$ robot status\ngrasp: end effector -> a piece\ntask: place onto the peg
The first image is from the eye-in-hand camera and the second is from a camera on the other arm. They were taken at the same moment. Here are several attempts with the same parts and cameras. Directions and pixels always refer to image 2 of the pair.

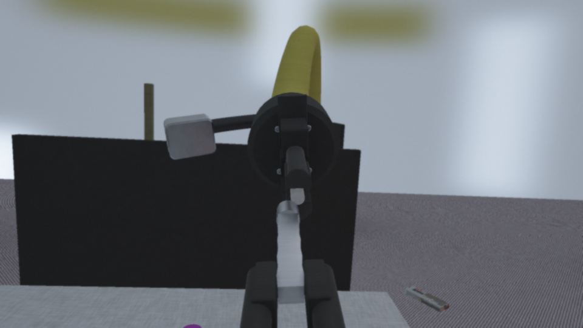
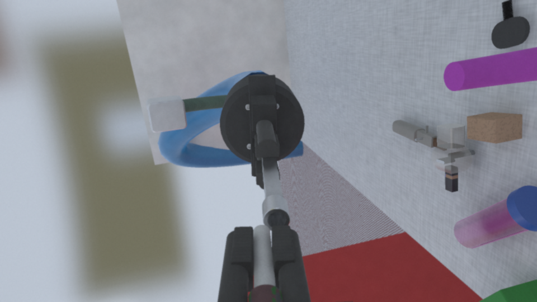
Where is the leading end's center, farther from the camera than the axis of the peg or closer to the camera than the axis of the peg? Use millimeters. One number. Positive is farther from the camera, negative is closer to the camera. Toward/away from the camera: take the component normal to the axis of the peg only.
-5

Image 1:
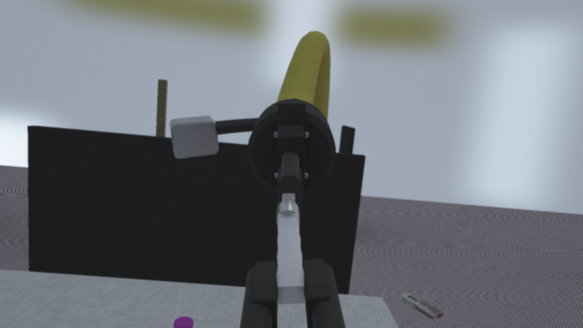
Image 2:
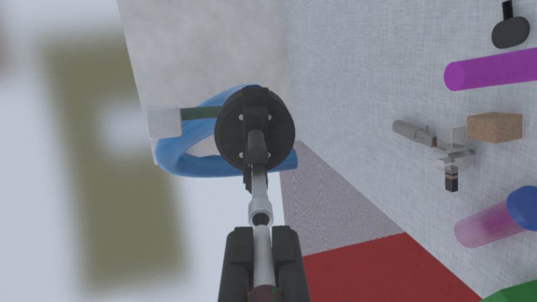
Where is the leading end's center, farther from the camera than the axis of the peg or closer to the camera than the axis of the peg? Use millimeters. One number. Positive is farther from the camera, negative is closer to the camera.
0

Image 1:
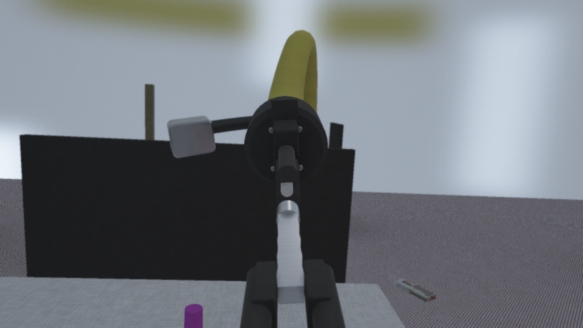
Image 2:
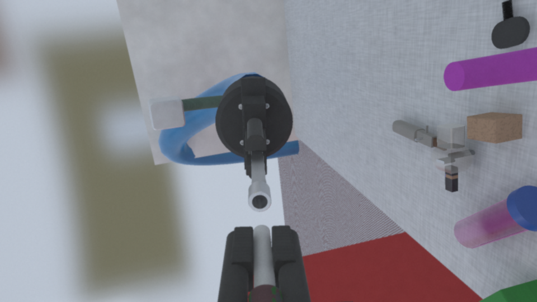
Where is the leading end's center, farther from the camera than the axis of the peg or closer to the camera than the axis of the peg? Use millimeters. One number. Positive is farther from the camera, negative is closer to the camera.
0

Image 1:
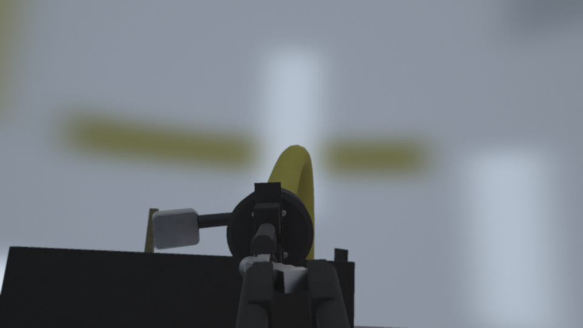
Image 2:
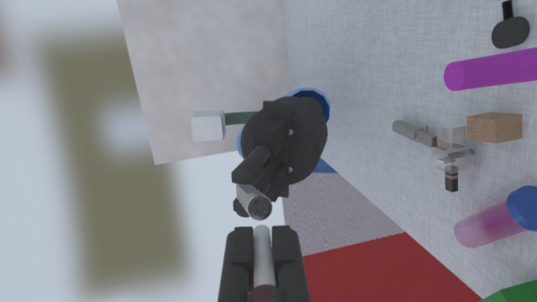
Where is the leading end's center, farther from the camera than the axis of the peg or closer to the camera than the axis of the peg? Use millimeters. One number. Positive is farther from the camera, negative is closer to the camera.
-6
